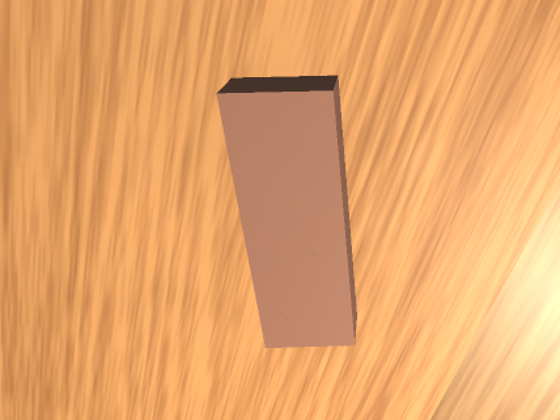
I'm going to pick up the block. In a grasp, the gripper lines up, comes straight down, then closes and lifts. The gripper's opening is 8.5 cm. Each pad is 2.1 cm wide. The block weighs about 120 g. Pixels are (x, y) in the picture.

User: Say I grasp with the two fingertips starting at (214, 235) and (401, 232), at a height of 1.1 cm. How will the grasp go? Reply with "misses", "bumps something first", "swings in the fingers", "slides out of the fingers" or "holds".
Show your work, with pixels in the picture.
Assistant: Way in: clear.
The fingers overlap it by 1.4 cm from their tips.
Width at the pads: 4.3 cm
Once gripped, the pads press on it head-on.
Weight: about 120 g
Center of mass: (298, 223), 0.6 cm horizontally from the middle of where it's gripped
The pads can hold that.
Answer: holds
